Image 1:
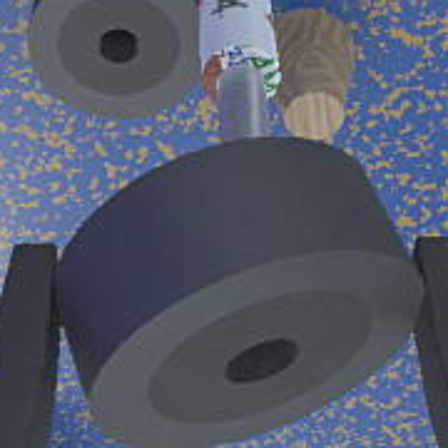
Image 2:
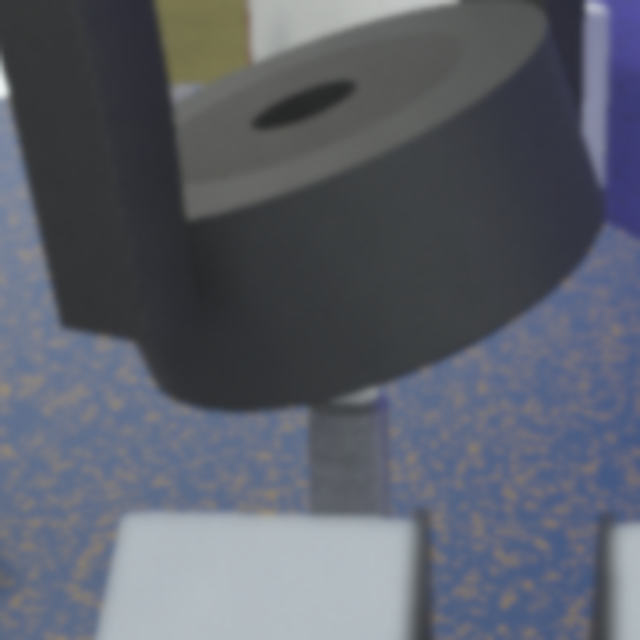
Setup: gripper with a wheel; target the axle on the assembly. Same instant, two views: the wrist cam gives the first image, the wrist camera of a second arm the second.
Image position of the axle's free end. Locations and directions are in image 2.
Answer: [347, 393]
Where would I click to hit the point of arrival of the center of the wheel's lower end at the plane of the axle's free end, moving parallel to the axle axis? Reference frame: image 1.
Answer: [213, 203]
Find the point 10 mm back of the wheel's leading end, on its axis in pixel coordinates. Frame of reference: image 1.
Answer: [238, 304]
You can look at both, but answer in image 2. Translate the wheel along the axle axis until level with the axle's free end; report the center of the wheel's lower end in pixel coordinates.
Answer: [380, 378]
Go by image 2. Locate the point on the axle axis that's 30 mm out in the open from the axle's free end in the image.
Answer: [340, 90]
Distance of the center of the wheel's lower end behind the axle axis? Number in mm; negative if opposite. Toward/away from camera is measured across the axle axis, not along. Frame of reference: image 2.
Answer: 4.4
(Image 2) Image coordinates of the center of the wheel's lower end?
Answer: [378, 285]
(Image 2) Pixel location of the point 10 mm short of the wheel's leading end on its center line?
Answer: [341, 196]
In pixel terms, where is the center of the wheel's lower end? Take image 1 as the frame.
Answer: [215, 248]
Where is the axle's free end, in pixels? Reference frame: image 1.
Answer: [249, 200]
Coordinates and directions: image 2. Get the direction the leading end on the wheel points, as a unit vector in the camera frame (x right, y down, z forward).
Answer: [0.32, 0.81, 0.49]
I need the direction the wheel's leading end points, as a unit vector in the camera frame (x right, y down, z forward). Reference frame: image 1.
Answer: [-0.32, -0.79, 0.52]
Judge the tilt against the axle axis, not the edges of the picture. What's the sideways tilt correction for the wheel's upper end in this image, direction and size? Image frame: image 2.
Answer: Right, 20°
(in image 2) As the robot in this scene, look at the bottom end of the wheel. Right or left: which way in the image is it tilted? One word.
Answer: right
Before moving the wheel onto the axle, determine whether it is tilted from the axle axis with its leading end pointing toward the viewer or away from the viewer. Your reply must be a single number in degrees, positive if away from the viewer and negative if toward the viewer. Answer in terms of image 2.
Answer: 6
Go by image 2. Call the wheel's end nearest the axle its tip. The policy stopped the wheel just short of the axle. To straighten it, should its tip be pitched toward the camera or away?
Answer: Its tip should be pitched toward the camera.
